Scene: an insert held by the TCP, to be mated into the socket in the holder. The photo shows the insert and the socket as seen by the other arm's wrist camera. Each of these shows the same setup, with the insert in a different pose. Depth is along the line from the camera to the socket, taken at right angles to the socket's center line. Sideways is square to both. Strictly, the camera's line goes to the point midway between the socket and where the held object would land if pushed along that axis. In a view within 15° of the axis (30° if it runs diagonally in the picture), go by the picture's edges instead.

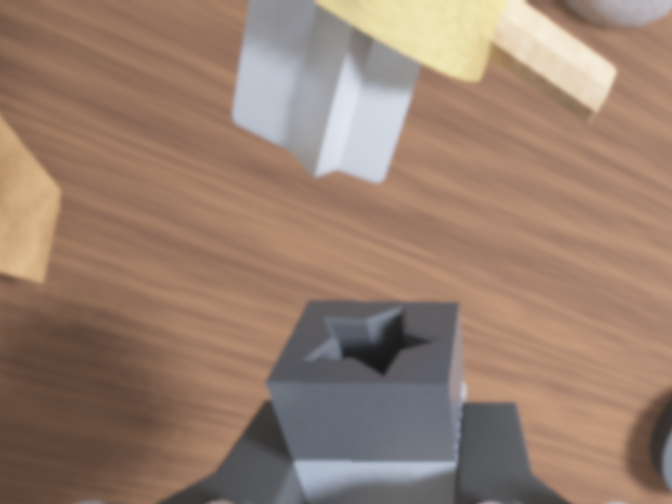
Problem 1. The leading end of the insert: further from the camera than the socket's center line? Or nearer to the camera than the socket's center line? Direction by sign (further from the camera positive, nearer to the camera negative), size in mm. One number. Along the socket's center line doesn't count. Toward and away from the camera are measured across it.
-8.6

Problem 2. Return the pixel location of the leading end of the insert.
[310, 146]

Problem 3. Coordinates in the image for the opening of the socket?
[372, 337]

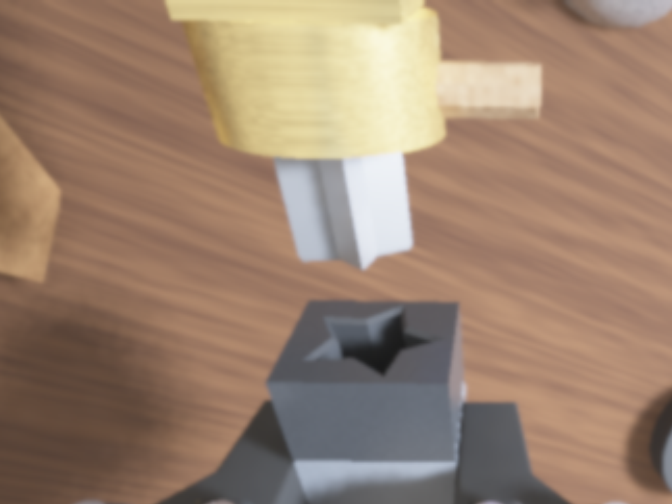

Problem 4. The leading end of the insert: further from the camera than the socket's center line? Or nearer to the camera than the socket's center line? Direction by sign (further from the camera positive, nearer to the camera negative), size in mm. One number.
0.0

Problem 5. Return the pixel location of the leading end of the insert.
[355, 248]

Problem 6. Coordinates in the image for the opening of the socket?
[372, 337]

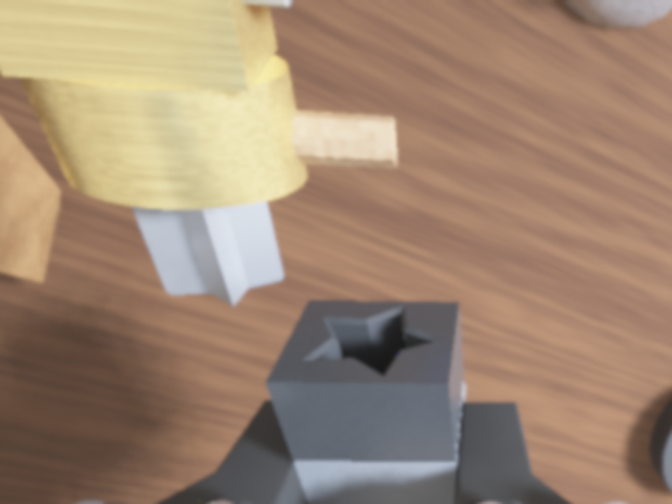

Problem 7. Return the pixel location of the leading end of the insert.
[226, 279]

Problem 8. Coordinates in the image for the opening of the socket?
[372, 337]

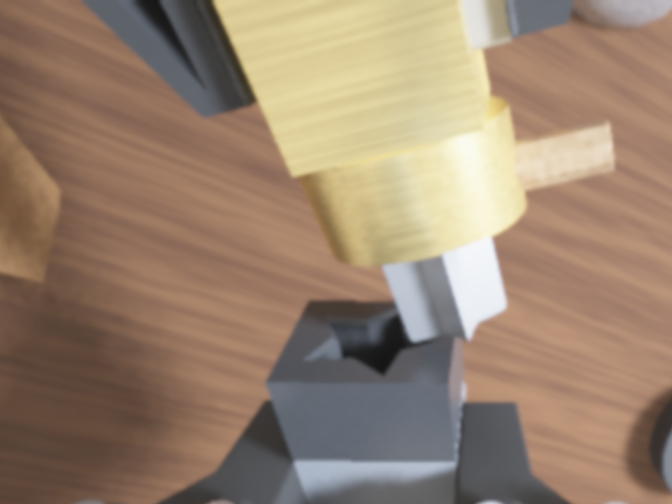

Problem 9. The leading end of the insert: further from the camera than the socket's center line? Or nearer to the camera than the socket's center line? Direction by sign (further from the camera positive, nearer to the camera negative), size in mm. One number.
-2.6

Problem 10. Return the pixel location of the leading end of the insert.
[455, 318]

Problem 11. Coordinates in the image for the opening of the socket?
[372, 337]

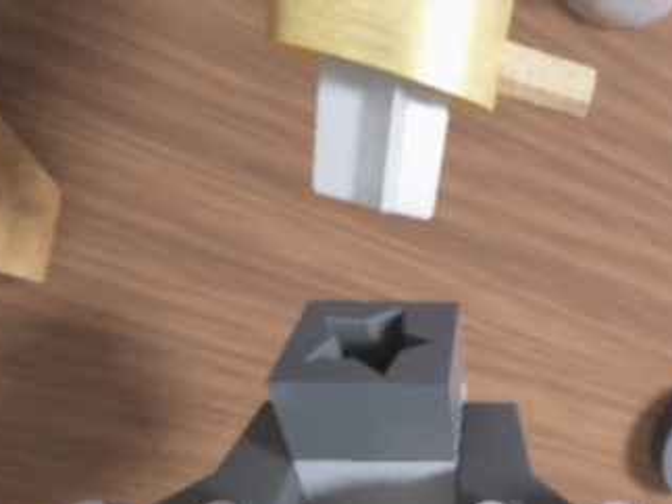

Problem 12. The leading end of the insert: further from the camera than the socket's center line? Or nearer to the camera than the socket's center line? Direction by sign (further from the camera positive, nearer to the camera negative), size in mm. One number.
0.1

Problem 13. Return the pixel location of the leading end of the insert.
[371, 203]

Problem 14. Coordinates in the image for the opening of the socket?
[372, 337]

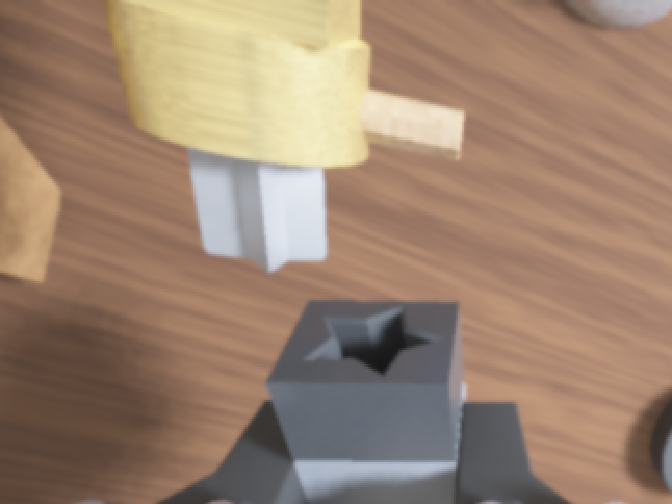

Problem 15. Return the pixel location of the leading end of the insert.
[267, 250]

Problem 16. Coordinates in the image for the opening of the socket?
[372, 337]

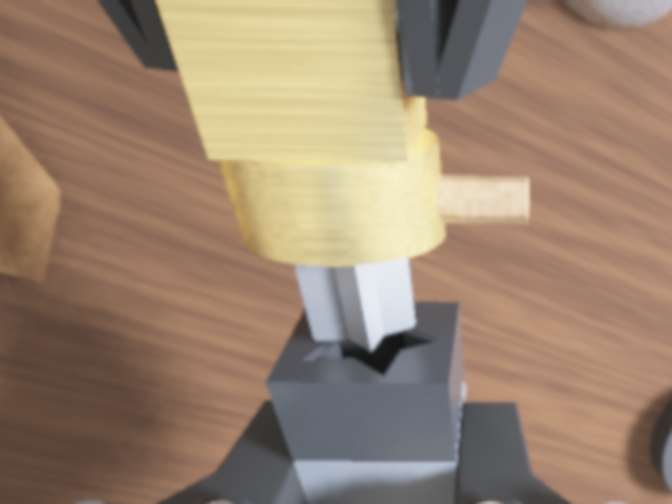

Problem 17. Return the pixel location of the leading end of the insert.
[364, 326]

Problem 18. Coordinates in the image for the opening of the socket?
[372, 337]
